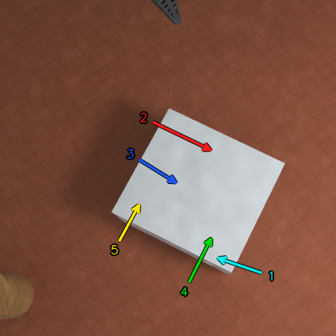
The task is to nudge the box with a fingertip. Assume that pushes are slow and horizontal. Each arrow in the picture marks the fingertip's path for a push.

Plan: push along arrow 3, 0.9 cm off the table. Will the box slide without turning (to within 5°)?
Yes
